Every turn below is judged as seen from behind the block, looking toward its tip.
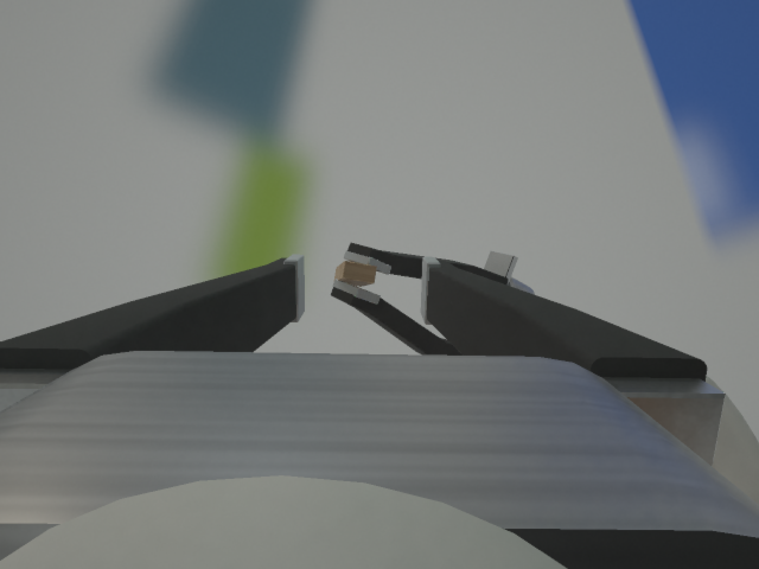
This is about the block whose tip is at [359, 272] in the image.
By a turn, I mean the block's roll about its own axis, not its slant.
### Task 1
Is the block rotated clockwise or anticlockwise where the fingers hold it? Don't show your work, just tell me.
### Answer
Clockwise
